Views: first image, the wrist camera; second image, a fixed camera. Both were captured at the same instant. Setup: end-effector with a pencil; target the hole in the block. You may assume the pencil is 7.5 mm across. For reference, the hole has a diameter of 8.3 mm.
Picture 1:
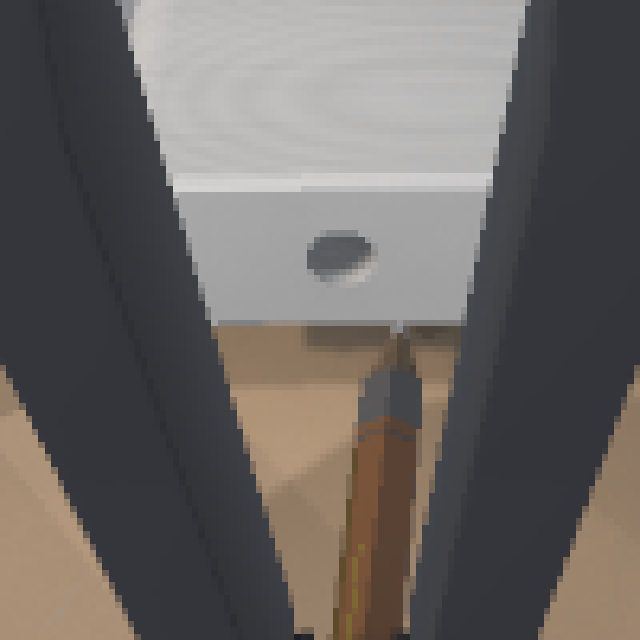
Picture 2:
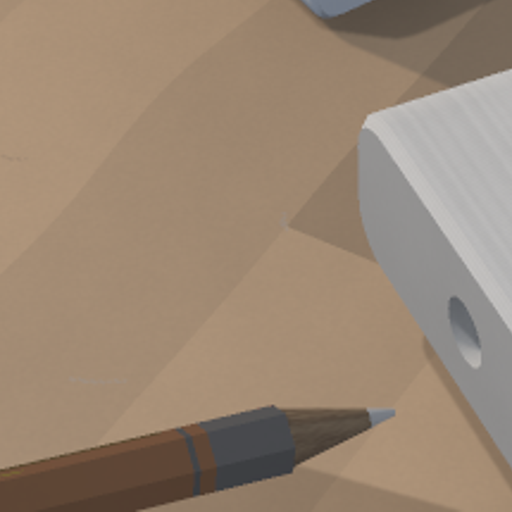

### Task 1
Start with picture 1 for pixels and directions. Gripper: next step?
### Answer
Tilt the pencil's tail end 3 degrees right and 6 degrees away from the camera, pivoting on its leading end. Move the pencil 7.1 mm left. Then slide it straight in.

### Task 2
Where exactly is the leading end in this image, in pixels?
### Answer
[399, 325]

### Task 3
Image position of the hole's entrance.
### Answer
[341, 259]

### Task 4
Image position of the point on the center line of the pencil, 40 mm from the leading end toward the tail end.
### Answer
[375, 559]

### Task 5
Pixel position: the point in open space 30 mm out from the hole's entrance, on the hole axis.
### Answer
[331, 434]

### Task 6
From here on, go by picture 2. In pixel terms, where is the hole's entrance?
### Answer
[464, 332]

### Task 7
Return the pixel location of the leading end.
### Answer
[394, 411]

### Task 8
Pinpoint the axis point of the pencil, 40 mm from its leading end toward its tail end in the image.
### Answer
[35, 498]

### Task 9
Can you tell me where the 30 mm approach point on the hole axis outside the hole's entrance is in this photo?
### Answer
[212, 420]

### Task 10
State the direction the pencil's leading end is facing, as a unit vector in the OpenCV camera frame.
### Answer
[0.92, -0.17, 0.35]

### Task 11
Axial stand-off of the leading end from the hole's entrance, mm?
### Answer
11.9 mm

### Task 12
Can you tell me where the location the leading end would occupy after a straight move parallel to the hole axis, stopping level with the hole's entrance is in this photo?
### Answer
[493, 376]

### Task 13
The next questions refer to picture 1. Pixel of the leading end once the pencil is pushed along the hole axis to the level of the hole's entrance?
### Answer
[401, 259]

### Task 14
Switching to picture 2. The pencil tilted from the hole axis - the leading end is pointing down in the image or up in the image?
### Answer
down

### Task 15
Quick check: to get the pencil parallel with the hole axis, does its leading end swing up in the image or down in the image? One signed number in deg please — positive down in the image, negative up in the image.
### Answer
-6
